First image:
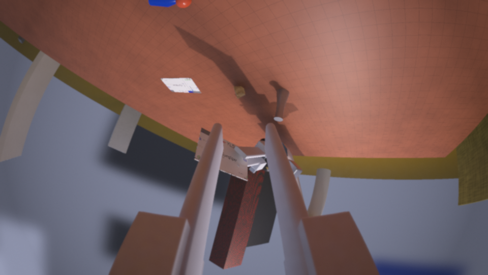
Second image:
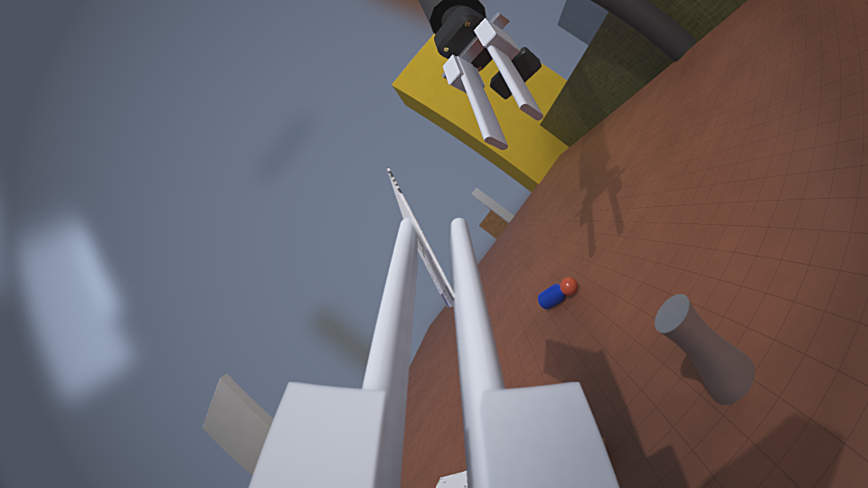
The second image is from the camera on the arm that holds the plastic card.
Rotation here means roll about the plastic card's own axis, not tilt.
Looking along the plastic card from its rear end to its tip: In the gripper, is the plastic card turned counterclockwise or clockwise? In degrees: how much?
Counterclockwise, 27°
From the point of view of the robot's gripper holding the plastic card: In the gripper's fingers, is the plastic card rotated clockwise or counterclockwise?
Counterclockwise
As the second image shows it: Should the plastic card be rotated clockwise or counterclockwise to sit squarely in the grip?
Clockwise
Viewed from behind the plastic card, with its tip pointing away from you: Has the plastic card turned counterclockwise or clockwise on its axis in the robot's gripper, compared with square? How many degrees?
Counterclockwise, 27°
